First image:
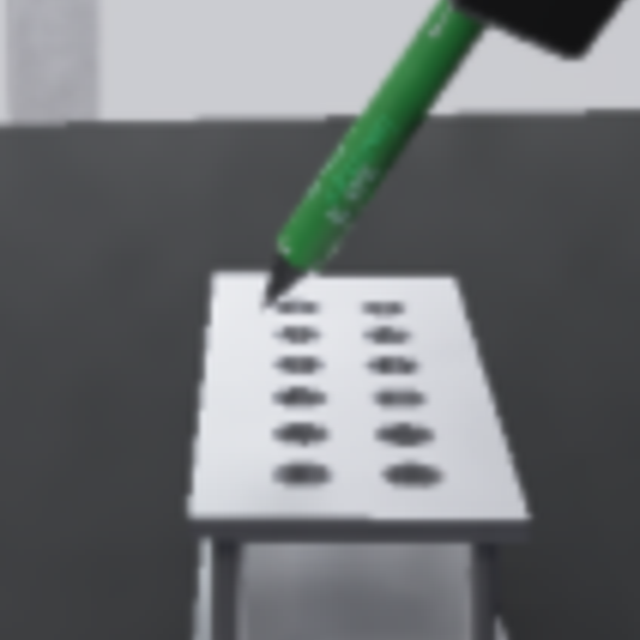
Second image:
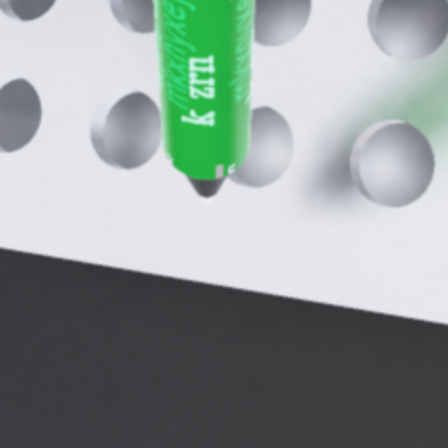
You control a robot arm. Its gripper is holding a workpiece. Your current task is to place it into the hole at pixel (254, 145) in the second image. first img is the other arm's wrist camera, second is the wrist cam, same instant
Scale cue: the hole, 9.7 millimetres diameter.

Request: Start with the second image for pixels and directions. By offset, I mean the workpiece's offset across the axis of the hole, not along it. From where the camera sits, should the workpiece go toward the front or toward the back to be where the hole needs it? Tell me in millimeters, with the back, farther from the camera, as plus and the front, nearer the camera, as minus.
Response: +1.1 mm

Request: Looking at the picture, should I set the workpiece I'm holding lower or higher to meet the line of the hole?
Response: higher

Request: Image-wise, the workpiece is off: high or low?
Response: Low

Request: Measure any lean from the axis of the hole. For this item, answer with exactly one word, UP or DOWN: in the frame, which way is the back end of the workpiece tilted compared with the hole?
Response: UP

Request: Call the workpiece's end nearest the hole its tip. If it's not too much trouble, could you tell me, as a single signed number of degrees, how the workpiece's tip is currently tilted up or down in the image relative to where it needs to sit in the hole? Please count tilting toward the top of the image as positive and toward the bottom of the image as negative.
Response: -29°

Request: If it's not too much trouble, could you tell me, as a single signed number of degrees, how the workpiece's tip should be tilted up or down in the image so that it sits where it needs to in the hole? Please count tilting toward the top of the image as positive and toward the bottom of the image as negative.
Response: +29°

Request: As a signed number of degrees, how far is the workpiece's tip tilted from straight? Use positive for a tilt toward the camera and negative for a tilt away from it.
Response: -18°
